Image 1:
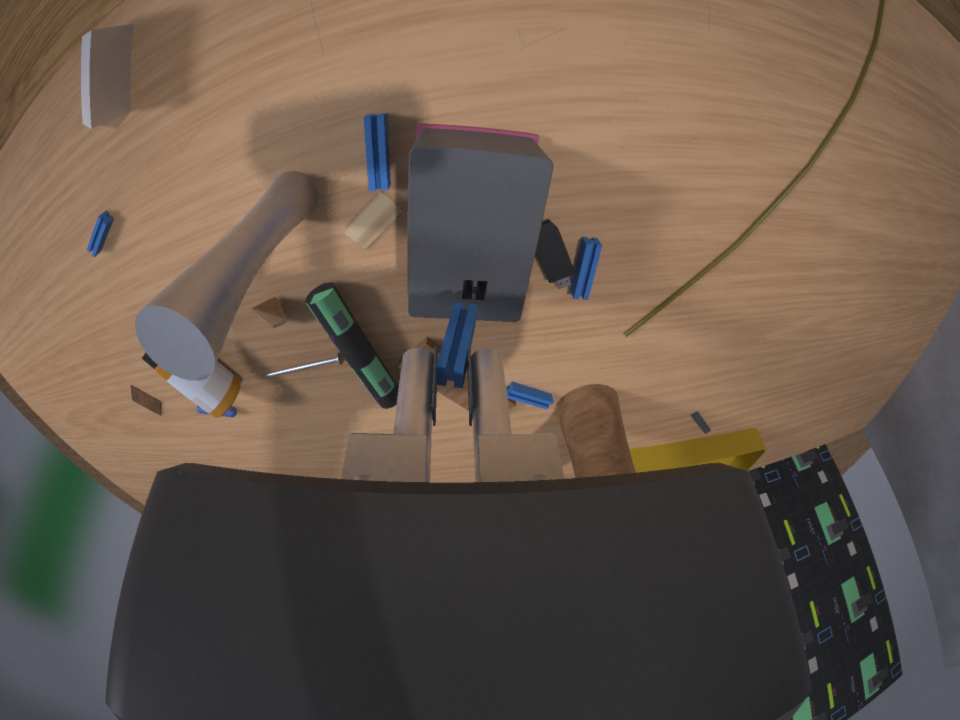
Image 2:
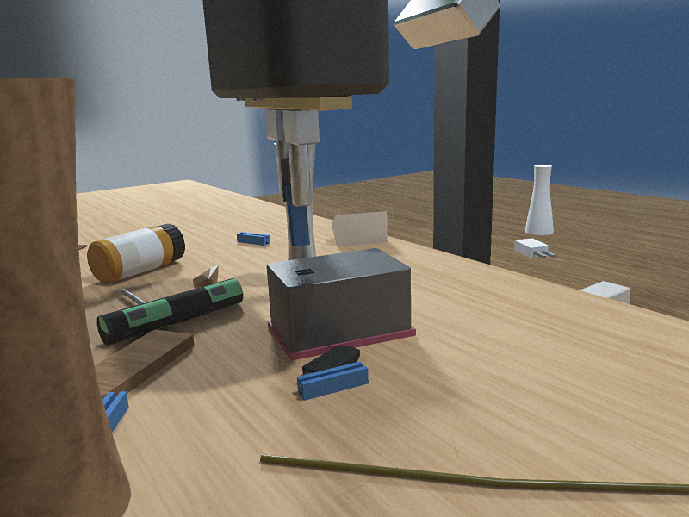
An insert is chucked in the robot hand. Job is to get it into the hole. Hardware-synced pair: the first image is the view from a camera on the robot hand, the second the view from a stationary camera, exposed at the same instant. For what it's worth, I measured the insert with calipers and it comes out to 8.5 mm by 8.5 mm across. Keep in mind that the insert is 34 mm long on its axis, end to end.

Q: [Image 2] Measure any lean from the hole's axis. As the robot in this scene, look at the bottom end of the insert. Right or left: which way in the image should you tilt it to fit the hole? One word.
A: left
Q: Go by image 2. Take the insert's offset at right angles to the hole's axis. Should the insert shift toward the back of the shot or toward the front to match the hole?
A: Toward the front
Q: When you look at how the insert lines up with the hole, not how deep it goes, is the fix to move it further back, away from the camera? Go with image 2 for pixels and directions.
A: No
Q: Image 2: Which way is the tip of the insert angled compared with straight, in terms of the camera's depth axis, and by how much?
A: Toward the camera, 9°
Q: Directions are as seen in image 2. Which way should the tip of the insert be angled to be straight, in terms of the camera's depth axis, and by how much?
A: Away from the camera, 9°
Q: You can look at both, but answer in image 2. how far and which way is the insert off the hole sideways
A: 1.2 mm left
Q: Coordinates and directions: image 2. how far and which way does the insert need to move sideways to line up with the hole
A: 1.2 mm right
